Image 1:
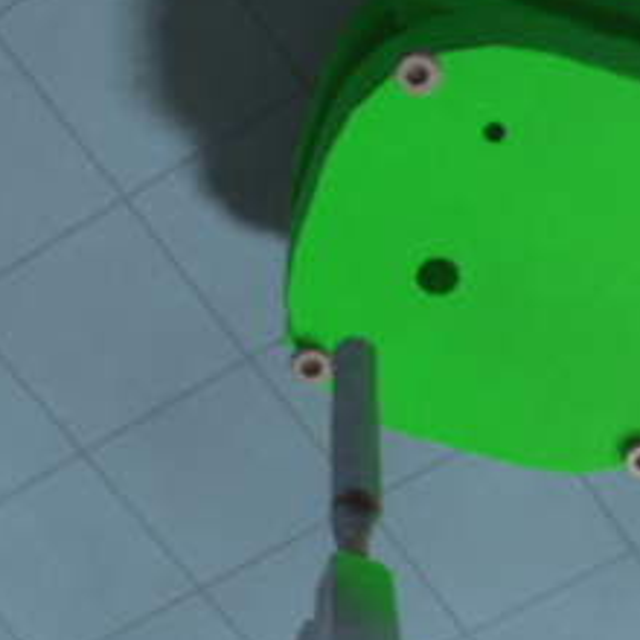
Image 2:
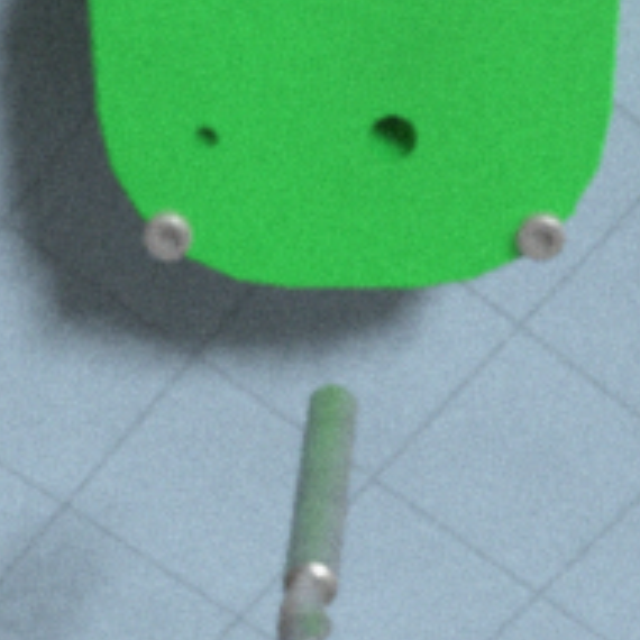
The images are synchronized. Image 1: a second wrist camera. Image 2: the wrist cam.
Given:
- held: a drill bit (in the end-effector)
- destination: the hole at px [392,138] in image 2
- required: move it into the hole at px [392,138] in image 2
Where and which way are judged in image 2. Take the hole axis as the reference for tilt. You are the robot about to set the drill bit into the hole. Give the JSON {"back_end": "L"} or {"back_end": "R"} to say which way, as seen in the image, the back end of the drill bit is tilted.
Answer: {"back_end": "L"}
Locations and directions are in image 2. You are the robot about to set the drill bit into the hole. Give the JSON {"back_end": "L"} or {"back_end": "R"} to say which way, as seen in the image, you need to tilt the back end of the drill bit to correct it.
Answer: {"back_end": "R"}
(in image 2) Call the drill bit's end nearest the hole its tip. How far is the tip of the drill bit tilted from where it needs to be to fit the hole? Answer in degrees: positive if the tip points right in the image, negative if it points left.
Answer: +3°
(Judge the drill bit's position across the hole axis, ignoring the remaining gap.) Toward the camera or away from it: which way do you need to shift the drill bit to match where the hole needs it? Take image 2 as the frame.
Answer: Toward
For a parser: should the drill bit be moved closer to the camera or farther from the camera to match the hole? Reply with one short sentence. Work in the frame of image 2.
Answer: It should be moved closer to the camera.
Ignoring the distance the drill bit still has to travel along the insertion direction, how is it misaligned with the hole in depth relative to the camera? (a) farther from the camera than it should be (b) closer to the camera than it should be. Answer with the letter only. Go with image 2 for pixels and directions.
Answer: a
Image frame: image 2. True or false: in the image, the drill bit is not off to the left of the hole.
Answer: False
